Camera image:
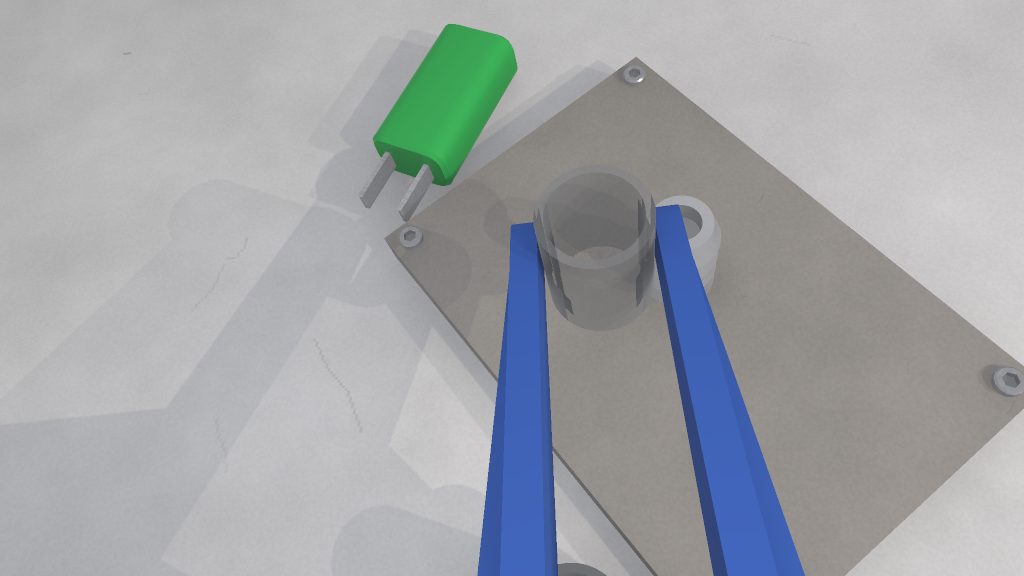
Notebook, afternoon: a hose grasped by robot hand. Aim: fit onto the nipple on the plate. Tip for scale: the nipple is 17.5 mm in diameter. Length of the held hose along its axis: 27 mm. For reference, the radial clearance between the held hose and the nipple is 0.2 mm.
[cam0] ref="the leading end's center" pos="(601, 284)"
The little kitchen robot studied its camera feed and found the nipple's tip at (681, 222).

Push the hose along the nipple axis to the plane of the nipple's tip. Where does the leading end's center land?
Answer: (601, 286)
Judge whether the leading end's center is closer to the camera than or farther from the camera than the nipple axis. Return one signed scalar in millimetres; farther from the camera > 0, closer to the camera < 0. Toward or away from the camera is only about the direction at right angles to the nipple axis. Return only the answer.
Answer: -15
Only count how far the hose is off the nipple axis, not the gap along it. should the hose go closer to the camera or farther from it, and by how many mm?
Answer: farther from the camera, 15 mm
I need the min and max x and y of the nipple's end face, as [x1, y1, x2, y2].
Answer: [649, 195, 714, 250]
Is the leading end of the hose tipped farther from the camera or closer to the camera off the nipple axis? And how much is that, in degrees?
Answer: 1 deg closer
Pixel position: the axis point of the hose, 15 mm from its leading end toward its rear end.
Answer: (597, 248)
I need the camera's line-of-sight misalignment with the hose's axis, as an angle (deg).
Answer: 27
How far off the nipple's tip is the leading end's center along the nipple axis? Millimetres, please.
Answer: 1 mm
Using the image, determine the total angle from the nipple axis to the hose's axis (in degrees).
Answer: 1
